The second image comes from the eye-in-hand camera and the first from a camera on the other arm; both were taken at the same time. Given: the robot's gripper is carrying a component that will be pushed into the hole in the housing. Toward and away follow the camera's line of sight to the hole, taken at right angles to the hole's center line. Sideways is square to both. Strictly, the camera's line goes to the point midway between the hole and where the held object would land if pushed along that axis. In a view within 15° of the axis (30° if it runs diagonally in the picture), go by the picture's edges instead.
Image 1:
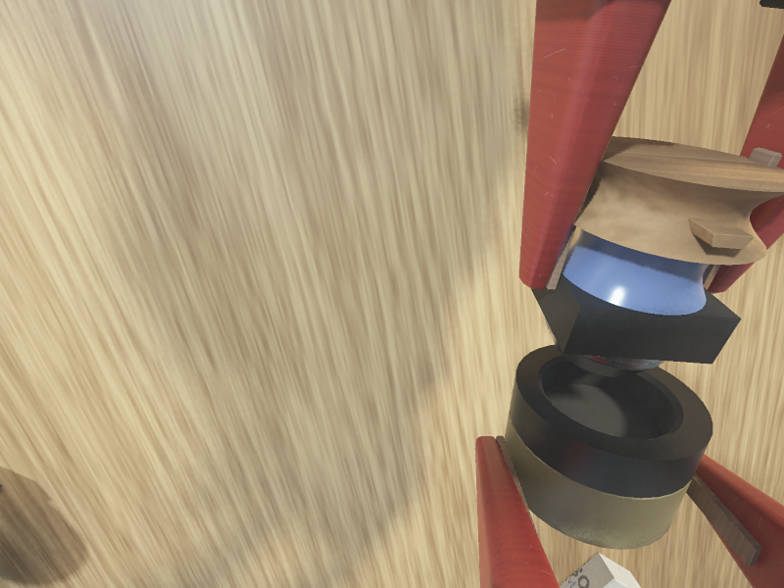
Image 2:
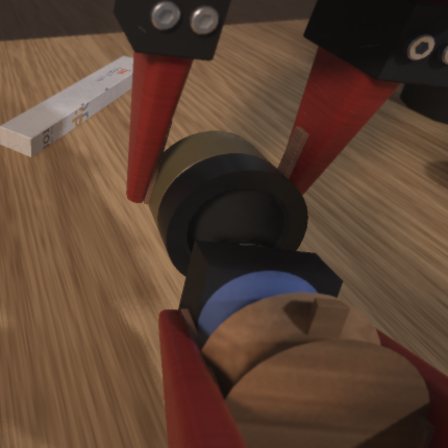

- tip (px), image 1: (596, 348)
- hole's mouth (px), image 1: (606, 390)
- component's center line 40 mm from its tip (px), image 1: (673, 169)
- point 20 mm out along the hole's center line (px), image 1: (631, 304)
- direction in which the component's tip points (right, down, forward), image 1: [-0.08, 0.84, 0.53]
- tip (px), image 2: (229, 273)
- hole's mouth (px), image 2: (236, 232)
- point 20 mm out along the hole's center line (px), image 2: (274, 290)
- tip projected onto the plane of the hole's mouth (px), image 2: (223, 262)
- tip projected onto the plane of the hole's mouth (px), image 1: (591, 363)
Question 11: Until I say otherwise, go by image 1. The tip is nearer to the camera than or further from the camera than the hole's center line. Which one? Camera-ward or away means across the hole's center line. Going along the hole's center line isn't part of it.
further
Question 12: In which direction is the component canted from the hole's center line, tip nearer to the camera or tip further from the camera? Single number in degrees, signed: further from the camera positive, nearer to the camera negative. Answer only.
4
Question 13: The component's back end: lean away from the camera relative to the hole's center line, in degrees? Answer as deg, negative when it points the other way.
-4
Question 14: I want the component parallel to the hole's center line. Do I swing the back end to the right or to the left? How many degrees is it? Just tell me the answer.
left, 6°
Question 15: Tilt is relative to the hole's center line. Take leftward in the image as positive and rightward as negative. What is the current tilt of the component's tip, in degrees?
6°
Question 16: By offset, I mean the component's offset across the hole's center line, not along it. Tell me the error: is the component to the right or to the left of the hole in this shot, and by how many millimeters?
To the left, 4.1 millimeters
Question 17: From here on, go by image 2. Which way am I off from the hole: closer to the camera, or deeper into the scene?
Deeper into the scene.
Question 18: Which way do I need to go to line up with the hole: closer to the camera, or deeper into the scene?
Closer to the camera.
